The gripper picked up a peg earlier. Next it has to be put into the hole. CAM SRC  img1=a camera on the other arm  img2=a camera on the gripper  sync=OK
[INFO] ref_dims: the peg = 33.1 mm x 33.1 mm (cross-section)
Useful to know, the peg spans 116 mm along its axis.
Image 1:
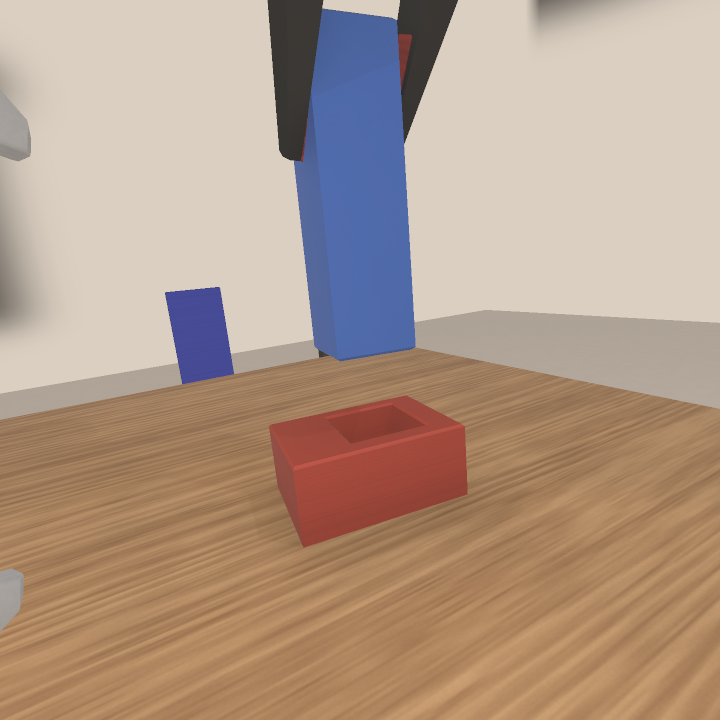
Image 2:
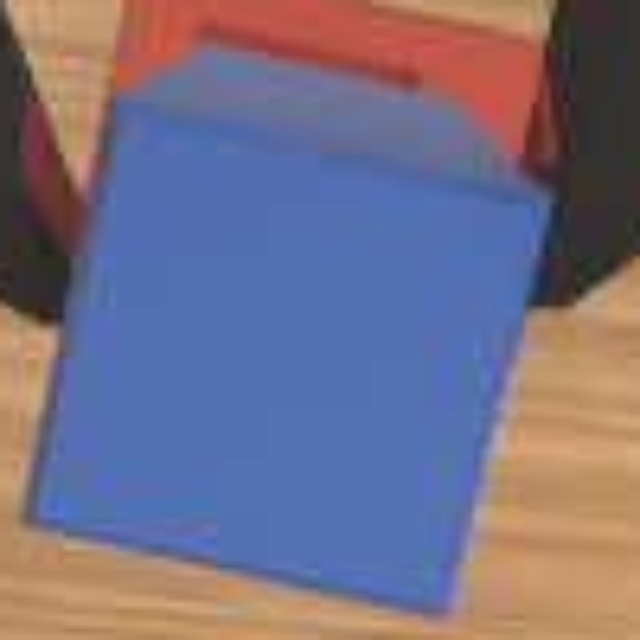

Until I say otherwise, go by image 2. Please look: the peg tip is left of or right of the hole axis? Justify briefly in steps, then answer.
Tip at [299, 187], hole at [286, 158]
Gap along the axis ≈ 32.5 mm
Pushed straight in, it lands at [300, 161]
Its miss has a component of 14.5 px right
Scale that way ≈ 6.46 px/mm
Offset = 14.5 / 6.46 = 2.2 mm
Answer: Right
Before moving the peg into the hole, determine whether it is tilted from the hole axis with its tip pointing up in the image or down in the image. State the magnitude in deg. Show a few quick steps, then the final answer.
Tip at [299, 187]
50 mm back along its center line: [294, 238]
If it were straight, that would be at [295, 242]
The difference has a component of 3.9 px up in the image
At about 9.01 px/mm, that's 3.9 / 9.01 = 0.4 mm
Its rear end leans asin(0.4 / 50) = 0° that way
Answer: 0°
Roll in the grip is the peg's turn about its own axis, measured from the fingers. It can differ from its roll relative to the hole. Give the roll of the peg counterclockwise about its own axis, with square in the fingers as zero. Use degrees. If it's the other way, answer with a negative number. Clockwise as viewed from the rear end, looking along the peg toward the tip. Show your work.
Across its tip, its midline runs from [189, 161] to [407, 212]
Square in the fingers, that would run from [187, 191] to [411, 183]
So it's rolled about 15° clockwise
Answer: -15
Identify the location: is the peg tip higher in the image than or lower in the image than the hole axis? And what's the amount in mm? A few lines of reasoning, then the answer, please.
Tip at [299, 187], hole at [286, 158]
Gap along the axis ≈ 32.5 mm
Pushed straight in, it lands at [300, 161]
Its miss has a component of 3.1 px down in the image
Scale that way ≈ 6.43 px/mm
Offset = 3.1 / 6.43 = 0.5 mm
Answer: Lower, 0.5 mm
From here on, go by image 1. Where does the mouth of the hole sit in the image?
[374, 420]
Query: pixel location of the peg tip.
[362, 349]
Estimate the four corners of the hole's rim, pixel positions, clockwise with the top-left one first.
[326, 417], [391, 402], [427, 423], [351, 442]
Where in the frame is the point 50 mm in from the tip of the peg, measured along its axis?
[352, 226]
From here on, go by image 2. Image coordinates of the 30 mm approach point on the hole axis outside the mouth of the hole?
[283, 181]
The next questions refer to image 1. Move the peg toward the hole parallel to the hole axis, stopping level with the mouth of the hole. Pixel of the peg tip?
[369, 421]
